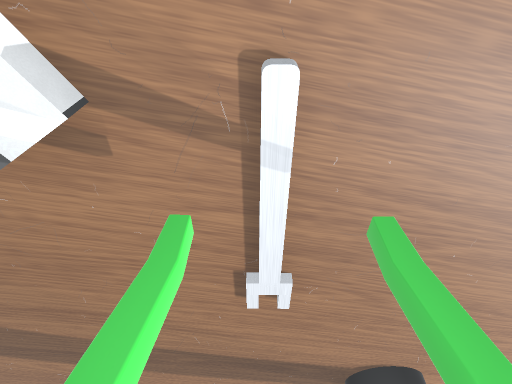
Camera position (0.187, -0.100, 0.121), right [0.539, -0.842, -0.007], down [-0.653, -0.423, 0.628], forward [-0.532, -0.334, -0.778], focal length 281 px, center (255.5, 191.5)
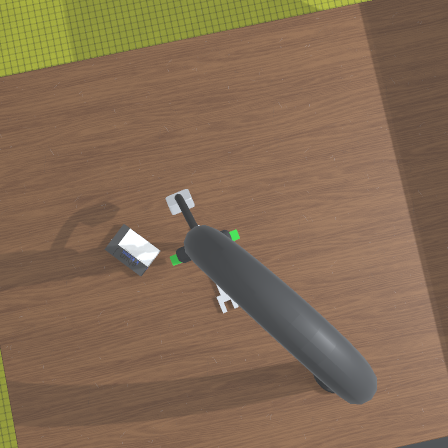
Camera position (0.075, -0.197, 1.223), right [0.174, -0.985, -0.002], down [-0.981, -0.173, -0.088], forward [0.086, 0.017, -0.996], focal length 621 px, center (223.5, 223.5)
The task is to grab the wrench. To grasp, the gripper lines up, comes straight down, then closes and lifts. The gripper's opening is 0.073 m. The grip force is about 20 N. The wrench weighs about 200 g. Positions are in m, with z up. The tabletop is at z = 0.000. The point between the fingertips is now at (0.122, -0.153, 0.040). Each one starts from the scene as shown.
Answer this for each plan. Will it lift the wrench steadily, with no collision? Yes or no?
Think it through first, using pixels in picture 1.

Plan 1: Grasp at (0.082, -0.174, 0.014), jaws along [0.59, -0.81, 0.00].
Open fingertips: (204, 248) and (329, 244)
Their height above the table: 0.014 m
Way in: clear.
Between the pads: nothing. They close 0.005 m short of it.
Answer: No

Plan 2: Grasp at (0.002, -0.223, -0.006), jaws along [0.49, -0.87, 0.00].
Open fingertips: (219, 299) and (304, 302)
Their height above the table: -0.006 m
Way in: a finger hits the table at (306, 306).
Answer: No

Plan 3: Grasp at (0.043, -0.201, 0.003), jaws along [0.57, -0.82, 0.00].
Open fingertips: (216, 279) and (317, 277)
Their height above the table: 0.003 m
Way in: clear.
The fingers overlap it by 0.006 m from their tips.
Width at the pads: 0.032 m
Once gripped, the pads press on it head-on.
Weight: about 200 g
Center of mass: (271, 233), 0.049 m horizontally from the middle of where it's gripped
The pads can hold that.
Answer: Yes
